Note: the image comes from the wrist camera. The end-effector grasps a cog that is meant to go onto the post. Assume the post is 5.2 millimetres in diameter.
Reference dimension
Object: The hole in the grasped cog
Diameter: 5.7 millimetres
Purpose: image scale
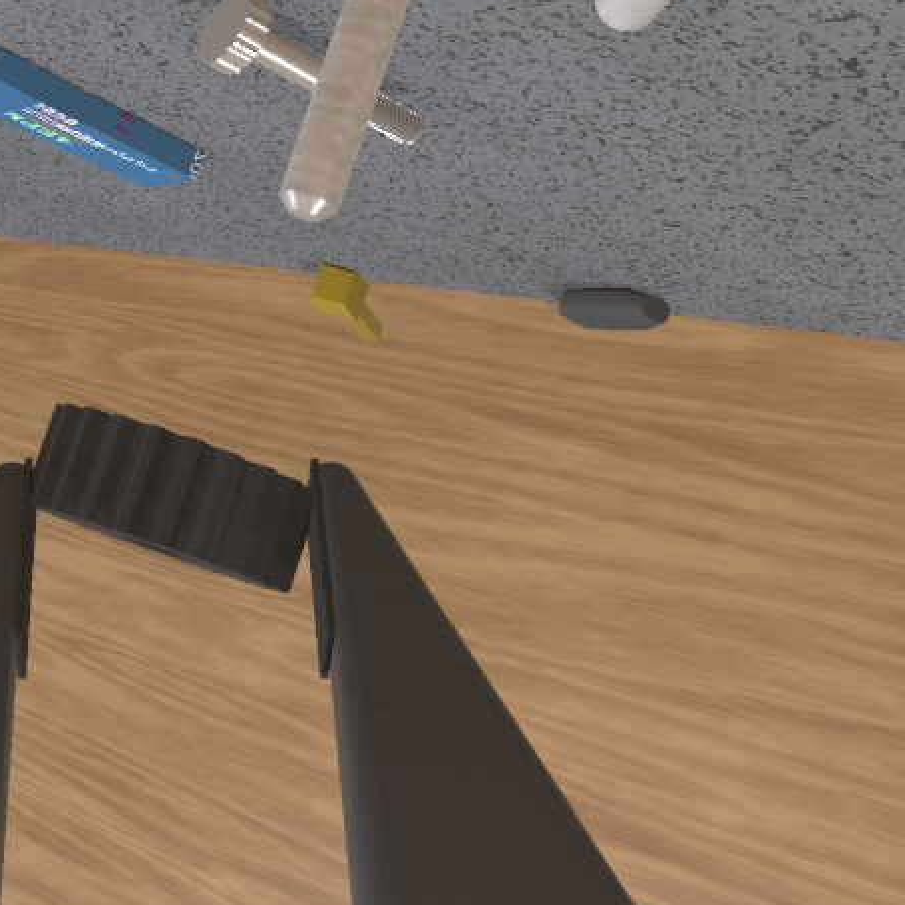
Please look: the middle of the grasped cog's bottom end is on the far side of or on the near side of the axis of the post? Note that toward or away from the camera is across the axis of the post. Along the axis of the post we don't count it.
near side
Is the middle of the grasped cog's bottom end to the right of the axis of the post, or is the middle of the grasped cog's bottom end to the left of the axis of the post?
left
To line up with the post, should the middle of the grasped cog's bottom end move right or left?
right
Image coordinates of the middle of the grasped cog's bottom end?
(187, 451)
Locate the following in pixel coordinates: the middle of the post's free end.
(303, 216)
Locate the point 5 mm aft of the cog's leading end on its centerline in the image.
(166, 511)
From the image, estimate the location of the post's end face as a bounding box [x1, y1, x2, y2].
[287, 209, 319, 222]
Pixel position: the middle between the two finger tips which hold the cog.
(171, 483)
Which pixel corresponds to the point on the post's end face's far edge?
(302, 220)
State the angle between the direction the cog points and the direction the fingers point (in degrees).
40
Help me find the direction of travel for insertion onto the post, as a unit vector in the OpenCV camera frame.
[0.33, -0.93, 0.14]
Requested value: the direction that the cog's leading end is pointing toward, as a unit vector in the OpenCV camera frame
[0.33, -0.93, 0.15]
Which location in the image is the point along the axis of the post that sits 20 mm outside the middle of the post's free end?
(225, 445)
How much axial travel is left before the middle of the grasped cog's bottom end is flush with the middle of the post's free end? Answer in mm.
22 mm
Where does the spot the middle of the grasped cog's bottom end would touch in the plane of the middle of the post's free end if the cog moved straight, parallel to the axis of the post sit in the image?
(274, 197)
